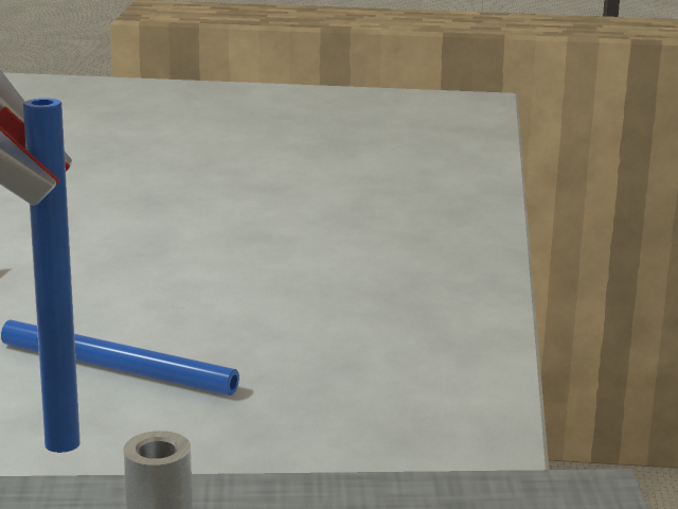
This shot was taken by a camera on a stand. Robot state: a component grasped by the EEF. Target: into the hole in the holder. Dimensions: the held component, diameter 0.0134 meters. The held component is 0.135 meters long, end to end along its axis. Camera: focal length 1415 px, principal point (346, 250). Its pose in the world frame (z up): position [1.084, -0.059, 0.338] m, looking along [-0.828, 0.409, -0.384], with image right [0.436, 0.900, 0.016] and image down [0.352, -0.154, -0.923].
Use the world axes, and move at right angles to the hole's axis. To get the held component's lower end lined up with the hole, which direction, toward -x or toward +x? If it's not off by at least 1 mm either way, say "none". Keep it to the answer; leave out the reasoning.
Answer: +x
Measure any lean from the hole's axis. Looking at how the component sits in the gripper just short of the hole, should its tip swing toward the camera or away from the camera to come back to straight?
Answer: Its tip should swing 2° away from the camera.
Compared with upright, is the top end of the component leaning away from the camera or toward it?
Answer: away
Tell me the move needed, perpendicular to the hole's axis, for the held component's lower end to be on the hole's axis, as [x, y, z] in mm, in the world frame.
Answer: [15.3, 33.0, 0.0]
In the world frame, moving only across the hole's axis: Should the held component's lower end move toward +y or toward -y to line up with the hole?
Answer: +y
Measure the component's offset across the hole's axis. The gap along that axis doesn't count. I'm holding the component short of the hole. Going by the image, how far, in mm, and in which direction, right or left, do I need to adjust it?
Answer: 35.9 mm, right
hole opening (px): (157, 447)
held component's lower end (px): (62, 444)
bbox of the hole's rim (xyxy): [138, 438, 175, 457]
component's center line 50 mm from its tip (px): (55, 325)
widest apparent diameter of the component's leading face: 35 px
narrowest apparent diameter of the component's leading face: 16 px
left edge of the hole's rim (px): (138, 449)
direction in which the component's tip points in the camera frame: [-0.02, 0.94, 0.35]
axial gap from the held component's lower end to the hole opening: 1.3 mm
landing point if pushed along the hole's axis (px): (62, 447)
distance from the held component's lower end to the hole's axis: 36.3 mm
